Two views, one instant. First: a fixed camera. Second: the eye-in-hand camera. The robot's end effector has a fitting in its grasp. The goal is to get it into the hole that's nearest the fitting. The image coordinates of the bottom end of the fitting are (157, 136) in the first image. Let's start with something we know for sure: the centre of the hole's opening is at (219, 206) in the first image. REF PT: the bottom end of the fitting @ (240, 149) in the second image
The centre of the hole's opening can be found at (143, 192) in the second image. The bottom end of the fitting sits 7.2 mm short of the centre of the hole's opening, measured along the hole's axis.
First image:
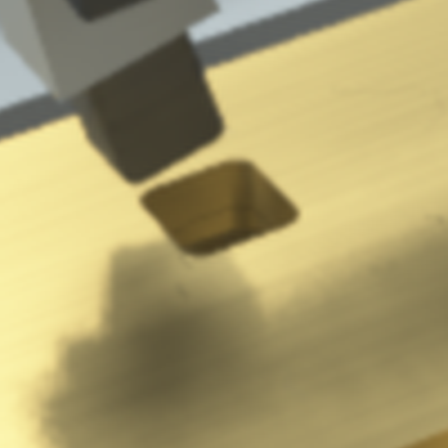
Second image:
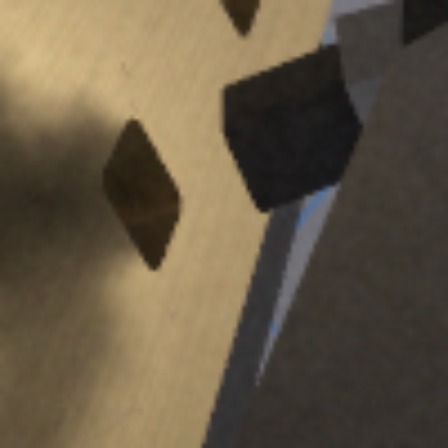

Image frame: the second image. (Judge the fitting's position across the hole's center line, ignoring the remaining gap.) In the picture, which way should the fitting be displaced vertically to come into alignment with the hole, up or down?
Down

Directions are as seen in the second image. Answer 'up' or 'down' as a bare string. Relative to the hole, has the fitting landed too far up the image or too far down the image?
up

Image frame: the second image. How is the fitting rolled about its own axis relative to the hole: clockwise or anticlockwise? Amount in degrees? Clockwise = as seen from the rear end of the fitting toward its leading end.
Clockwise, 2 degrees

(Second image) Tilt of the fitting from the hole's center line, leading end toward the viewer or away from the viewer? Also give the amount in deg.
Toward, 14 degrees

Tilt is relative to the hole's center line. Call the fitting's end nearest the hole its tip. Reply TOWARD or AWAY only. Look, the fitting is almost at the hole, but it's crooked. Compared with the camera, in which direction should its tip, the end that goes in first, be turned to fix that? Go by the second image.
AWAY

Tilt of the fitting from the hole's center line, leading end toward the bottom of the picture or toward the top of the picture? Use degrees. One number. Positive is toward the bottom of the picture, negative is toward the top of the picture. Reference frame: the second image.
4

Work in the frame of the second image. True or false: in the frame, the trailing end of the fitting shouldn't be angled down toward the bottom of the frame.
False

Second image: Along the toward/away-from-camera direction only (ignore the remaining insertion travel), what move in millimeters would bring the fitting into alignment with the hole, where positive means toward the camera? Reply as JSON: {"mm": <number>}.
{"mm": 4}

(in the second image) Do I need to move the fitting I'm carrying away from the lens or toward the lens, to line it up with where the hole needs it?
I need to move it toward the lens.
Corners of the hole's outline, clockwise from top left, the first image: (130, 194), (245, 153), (308, 219), (192, 263)
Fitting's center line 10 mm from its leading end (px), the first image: (114, 30)
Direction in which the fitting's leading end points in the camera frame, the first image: [0.25, 0.78, 0.58]
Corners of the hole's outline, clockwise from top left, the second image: (132, 108), (185, 201), (155, 280), (97, 182)
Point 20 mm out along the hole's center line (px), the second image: (370, 120)
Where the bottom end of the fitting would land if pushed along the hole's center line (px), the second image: (163, 174)
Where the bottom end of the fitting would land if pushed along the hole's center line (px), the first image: (162, 215)

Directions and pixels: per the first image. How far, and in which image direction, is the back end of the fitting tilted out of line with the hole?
15° to the left

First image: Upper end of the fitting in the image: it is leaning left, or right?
left
